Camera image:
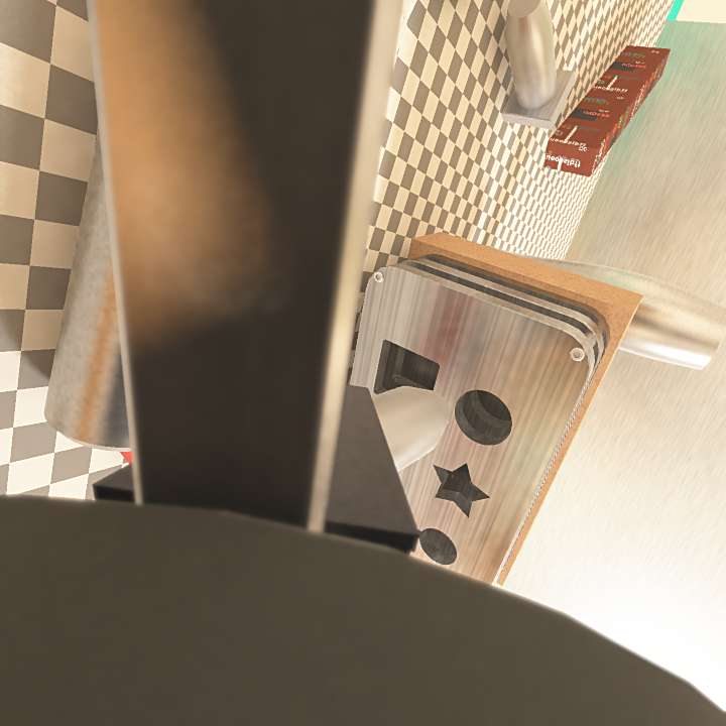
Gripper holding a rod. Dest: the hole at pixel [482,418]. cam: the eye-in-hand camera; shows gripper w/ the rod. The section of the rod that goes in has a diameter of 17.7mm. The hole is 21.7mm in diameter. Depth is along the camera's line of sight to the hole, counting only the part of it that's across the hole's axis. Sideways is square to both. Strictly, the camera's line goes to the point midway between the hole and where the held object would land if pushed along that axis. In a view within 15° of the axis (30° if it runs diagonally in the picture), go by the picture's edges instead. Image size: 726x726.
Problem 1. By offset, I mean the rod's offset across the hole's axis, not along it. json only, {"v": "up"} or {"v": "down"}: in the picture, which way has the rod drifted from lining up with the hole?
{"v": "up"}
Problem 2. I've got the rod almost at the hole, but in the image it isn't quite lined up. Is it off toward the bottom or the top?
top
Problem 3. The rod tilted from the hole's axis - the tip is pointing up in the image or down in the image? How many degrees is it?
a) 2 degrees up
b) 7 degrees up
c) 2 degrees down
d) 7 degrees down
d
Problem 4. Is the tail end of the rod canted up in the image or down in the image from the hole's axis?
up
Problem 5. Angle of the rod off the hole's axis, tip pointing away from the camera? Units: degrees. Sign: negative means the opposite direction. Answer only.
+8
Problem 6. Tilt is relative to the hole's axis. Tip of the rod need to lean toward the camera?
Yes
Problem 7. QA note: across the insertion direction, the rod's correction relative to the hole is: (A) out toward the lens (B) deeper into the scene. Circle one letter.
B
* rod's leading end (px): (430, 411)
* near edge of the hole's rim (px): (501, 400)
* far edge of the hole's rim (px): (464, 434)
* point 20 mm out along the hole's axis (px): (458, 443)
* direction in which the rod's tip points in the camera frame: [0.58, -0.14, 0.80]
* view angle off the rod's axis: 32 degrees
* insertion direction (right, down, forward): [0.57, -0.32, 0.76]
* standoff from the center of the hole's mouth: 4.44 cm
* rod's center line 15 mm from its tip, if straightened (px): (400, 436)
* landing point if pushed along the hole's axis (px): (492, 359)
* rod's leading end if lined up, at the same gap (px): (422, 481)
